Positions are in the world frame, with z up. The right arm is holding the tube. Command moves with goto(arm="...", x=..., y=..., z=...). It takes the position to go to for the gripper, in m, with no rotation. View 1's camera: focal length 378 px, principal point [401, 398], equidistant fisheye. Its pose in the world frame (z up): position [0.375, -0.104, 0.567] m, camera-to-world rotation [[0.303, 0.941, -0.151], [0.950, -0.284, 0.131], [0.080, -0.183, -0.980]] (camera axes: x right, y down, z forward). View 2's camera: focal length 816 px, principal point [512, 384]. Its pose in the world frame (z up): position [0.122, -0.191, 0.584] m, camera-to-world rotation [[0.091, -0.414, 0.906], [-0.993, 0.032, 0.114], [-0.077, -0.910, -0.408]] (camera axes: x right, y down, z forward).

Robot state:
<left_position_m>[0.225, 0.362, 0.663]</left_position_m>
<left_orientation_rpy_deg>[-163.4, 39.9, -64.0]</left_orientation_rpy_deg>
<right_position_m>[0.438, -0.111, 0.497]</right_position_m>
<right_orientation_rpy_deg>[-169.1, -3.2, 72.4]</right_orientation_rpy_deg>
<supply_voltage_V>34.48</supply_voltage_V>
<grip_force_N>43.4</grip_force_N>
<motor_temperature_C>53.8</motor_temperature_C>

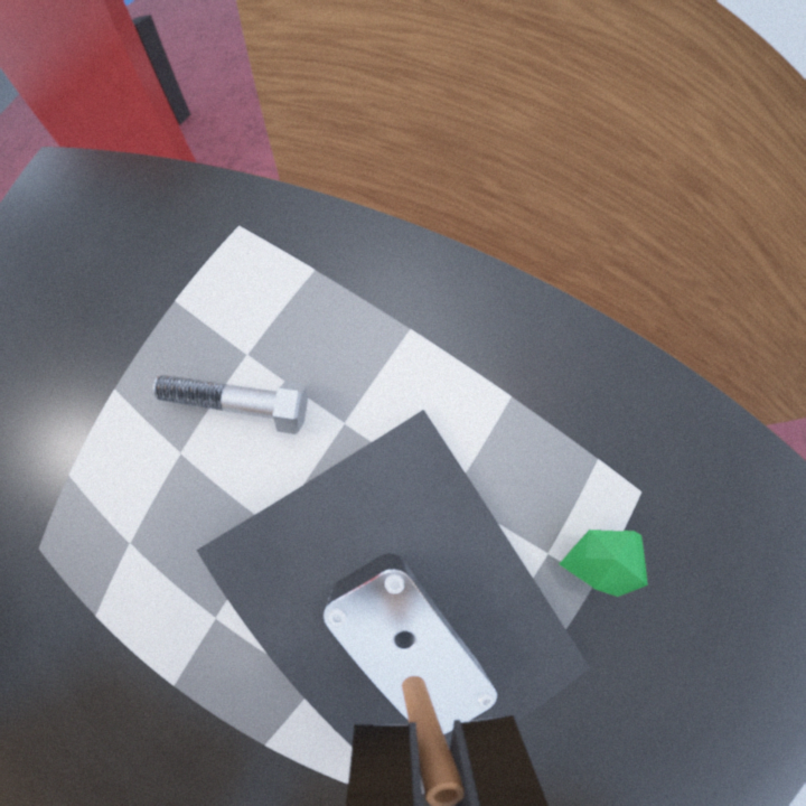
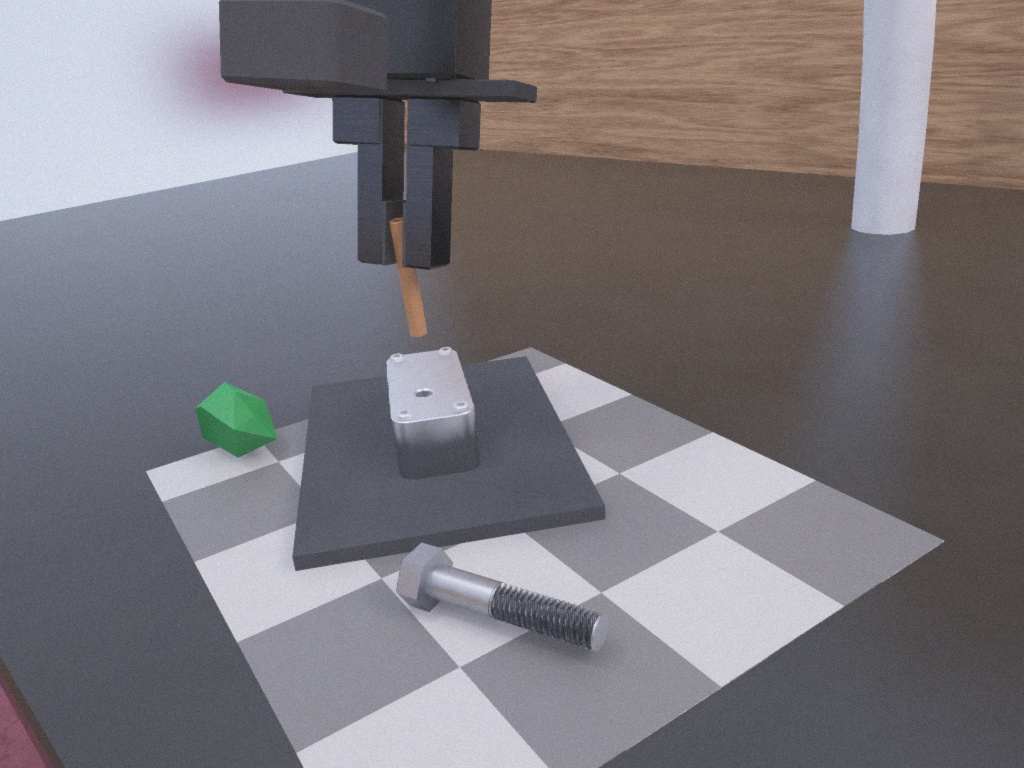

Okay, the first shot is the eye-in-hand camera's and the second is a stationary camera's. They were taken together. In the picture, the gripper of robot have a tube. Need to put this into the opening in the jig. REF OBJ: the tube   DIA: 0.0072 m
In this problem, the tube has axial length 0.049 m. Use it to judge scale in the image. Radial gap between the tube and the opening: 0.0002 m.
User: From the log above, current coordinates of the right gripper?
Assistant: [0.438, -0.111, 0.497]

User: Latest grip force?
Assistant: 43.4 N

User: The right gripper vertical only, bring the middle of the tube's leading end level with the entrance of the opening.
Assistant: goto(arm="right", x=0.438, y=-0.111, z=0.471)
